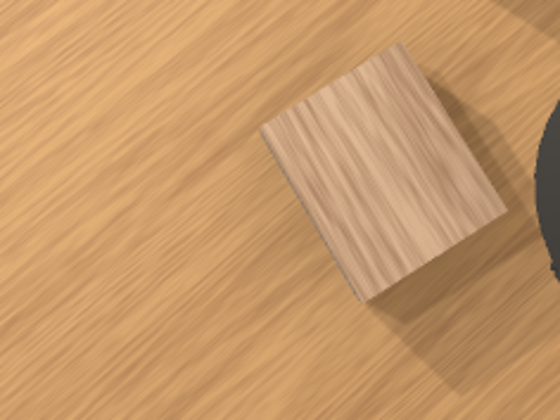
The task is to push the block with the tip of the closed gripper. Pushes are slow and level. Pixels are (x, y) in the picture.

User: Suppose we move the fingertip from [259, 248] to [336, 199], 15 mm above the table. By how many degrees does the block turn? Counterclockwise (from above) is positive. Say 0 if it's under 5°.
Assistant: 0

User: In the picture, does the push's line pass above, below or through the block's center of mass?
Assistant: Through it

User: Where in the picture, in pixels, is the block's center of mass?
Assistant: [378, 170]
